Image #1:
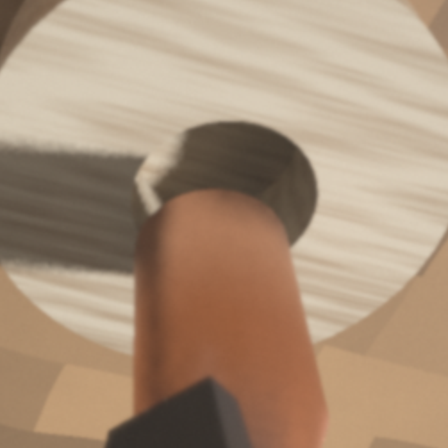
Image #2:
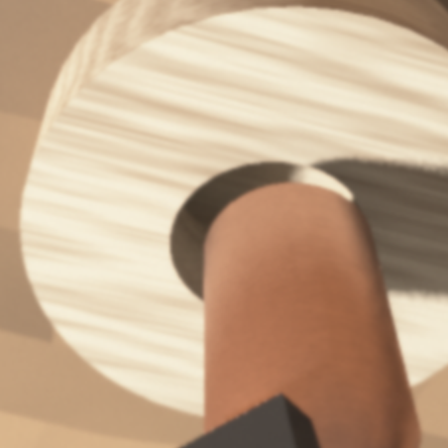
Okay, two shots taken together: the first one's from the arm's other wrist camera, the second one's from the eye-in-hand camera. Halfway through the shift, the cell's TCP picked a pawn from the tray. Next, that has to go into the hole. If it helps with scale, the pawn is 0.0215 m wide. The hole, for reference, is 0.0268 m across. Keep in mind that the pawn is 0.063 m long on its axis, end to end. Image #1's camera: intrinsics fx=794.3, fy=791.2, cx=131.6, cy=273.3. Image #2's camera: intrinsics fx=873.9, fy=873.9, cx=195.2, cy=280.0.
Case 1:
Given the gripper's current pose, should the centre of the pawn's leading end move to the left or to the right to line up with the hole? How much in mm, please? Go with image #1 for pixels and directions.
right, 2.7 mm
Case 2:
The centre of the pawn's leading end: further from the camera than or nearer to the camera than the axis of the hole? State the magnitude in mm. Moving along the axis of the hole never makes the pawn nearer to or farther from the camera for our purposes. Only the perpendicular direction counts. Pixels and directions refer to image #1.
further, 3.5 mm
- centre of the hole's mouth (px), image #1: (224, 203)
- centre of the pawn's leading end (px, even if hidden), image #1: (210, 251)
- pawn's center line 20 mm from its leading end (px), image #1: (221, 352)
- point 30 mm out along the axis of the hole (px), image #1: (245, 351)
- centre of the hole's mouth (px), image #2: (267, 245)
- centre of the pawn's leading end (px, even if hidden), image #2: (288, 251)
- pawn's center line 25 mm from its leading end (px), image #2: (305, 396)
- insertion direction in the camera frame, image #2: [0.01, -0.64, 0.77]
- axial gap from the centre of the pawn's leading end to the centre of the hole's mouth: 6.3 mm
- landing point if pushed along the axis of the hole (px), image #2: (285, 222)
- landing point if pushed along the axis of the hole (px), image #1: (207, 224)
